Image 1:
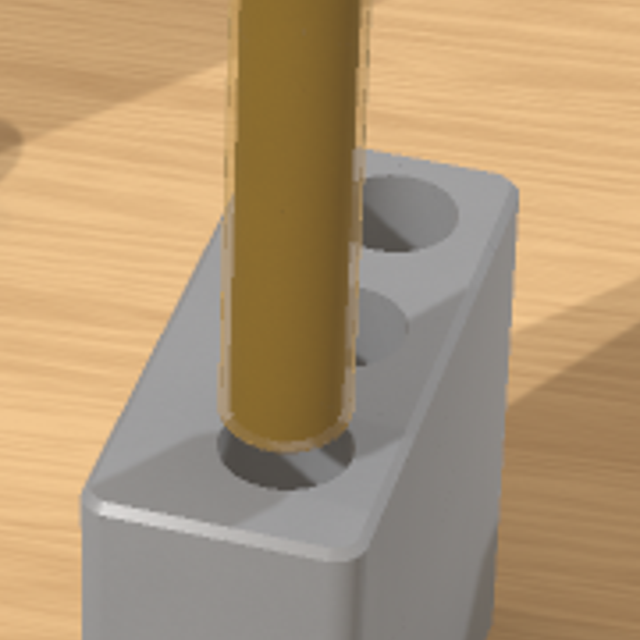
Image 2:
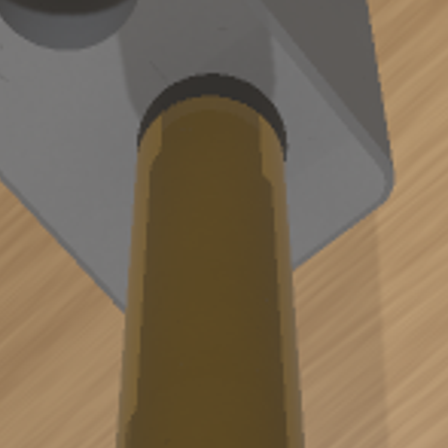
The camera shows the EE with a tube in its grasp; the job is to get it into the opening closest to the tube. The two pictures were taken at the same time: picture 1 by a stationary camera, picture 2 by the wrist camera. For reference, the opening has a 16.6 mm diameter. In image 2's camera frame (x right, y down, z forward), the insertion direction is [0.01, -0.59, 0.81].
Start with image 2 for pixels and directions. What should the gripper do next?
It's lined up and straight, so slide it straight in.
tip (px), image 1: [285, 414]
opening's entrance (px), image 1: [286, 446]
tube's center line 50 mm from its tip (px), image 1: [297, 70]
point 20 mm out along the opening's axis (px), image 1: [289, 313]
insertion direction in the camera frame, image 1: [-0.02, 0.79, 0.61]
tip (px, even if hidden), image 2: [210, 164]
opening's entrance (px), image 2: [212, 147]
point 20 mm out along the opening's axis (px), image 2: [210, 221]
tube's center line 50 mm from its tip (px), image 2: [210, 383]
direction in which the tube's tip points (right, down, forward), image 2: [0.00, -0.59, 0.81]
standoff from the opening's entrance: 0.005 m
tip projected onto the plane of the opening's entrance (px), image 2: [210, 147]
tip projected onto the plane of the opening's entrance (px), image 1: [284, 445]
